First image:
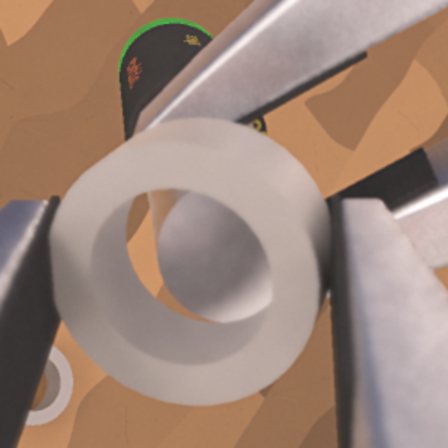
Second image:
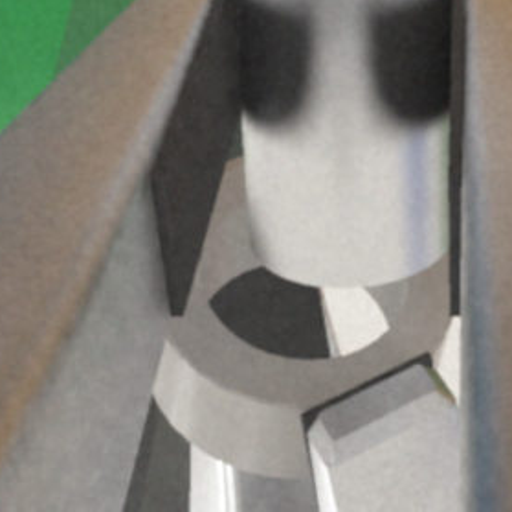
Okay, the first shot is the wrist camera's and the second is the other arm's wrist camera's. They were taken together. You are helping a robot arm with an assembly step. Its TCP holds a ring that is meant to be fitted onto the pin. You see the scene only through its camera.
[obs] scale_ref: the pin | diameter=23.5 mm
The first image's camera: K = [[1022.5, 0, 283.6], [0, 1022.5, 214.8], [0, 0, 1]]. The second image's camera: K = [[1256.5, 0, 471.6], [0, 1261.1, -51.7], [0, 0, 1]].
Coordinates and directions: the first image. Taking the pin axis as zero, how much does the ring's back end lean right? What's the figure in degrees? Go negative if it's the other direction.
-20
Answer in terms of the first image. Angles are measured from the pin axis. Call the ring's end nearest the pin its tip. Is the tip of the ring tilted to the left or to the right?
The tip is tilted to the right.
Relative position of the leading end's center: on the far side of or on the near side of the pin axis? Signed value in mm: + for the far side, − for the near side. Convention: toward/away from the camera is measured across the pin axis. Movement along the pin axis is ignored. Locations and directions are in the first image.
-5.0
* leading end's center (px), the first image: (208, 243)
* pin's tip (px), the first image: (236, 250)
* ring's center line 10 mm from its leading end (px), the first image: (188, 268)
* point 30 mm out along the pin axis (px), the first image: (266, 336)
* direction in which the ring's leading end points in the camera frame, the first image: [0.20, -0.31, 0.93]
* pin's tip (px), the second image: (352, 230)
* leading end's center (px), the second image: (306, 270)
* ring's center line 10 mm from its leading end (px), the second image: (297, 322)
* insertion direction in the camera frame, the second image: [0.00, -0.95, -0.31]
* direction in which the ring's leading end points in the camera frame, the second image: [0.19, -0.79, -0.58]
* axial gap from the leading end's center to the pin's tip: 6.6 mm
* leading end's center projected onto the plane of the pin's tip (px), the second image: (304, 220)
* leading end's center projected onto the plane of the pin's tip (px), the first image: (204, 227)
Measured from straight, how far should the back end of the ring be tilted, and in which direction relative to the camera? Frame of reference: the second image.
20°, toward the camera
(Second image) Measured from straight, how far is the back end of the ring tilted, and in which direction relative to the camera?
20°, away from the camera
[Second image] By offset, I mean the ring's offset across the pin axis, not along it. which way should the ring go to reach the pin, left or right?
right
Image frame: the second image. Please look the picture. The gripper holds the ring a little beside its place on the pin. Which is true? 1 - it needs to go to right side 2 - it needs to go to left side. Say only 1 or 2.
1
